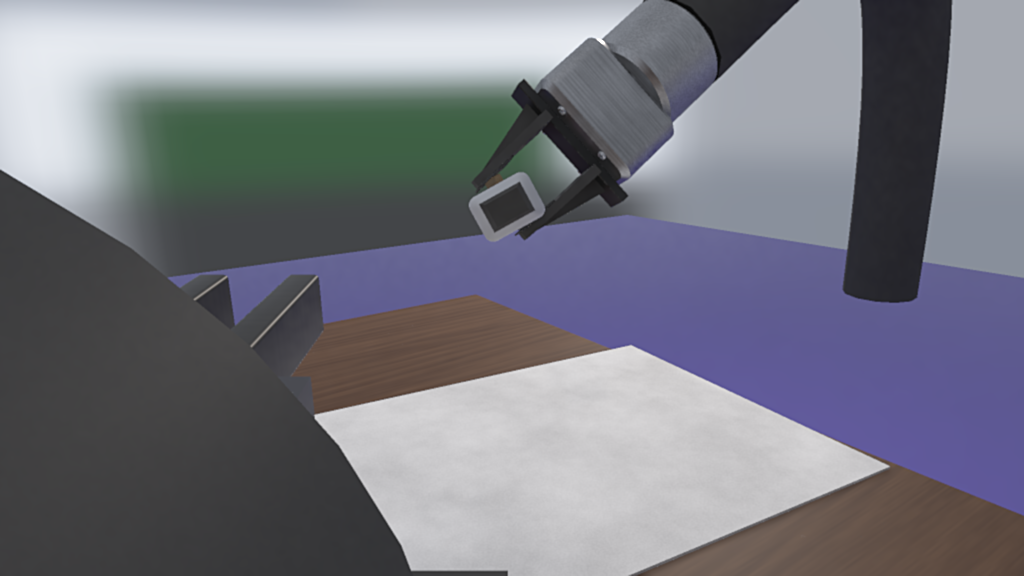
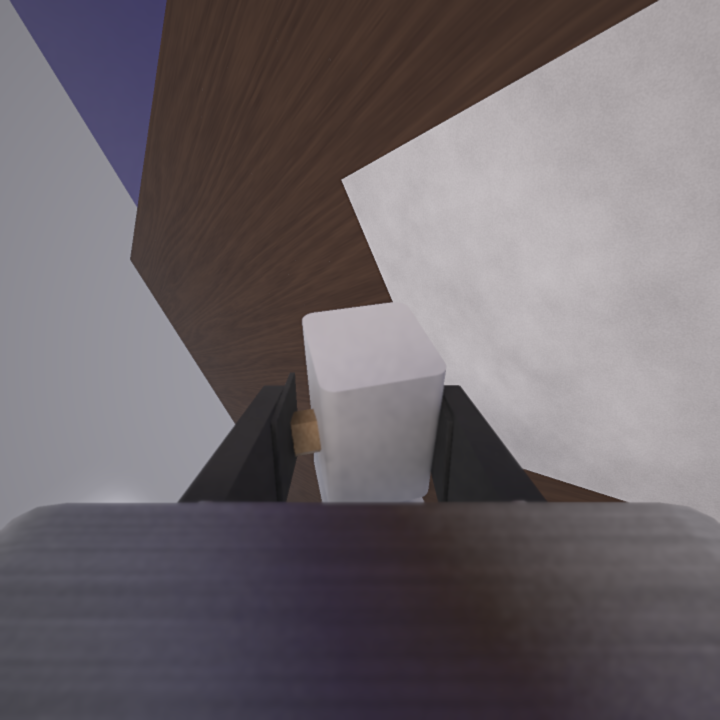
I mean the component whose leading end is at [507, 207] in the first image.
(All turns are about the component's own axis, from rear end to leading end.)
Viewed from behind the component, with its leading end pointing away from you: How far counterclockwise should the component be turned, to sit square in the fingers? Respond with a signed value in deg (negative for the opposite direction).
-14
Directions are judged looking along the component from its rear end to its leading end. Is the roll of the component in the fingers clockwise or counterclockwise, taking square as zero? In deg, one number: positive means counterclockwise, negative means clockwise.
14
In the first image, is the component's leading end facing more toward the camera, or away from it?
toward
